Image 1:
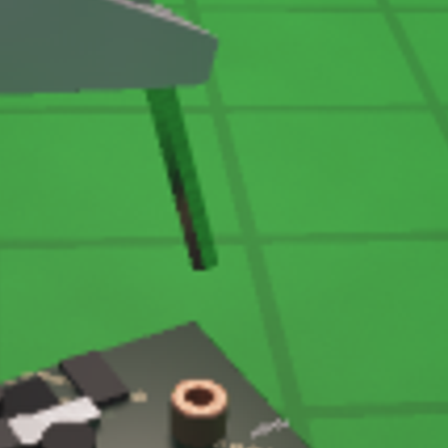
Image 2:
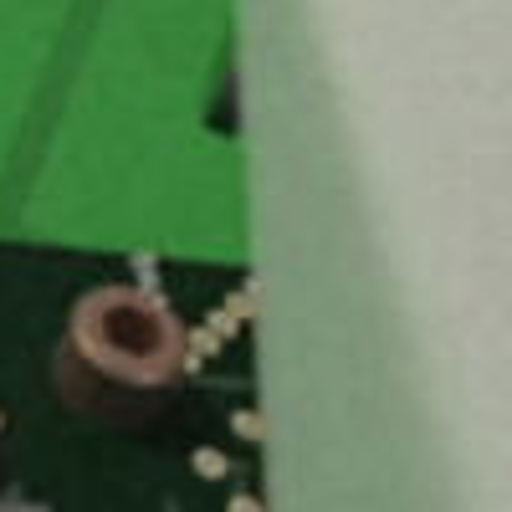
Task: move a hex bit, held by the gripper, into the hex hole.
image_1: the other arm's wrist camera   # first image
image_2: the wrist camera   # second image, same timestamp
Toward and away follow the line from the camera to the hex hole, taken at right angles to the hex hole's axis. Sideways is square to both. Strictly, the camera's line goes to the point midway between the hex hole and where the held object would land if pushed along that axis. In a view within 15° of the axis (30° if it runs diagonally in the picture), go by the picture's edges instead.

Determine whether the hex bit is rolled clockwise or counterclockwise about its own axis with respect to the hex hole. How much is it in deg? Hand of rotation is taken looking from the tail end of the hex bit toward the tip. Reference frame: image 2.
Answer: Can't tell exactly from this view: somewhere between 3 deg clockwise and 26 deg counterclockwise. A closer look or another angle would help.
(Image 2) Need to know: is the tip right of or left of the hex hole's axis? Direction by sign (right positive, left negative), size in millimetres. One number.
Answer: -0.4
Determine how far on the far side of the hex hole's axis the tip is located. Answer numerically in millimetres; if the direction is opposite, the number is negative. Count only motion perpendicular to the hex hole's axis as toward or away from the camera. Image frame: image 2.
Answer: -0.4
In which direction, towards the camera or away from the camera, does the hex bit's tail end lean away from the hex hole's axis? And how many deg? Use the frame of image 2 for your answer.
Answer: Hard to tell from this view: somewhere between 27 deg towards and 5 deg away. I'd look again from closer, or from another side.
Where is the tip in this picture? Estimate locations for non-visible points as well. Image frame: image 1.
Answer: [205, 263]
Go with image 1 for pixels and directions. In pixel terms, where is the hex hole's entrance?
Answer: [200, 396]
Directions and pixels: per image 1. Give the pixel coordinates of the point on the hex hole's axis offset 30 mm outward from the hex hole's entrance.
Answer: [215, 178]
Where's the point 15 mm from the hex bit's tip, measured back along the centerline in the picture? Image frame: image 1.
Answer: [174, 144]
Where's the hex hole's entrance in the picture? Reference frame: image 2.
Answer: [132, 330]
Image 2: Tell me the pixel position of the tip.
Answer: [225, 115]
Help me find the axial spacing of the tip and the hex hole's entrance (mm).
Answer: 19.0
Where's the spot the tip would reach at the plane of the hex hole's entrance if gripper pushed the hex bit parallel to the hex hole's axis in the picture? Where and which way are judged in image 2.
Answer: [125, 331]
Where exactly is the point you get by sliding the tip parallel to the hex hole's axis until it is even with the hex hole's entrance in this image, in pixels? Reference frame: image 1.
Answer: [196, 394]
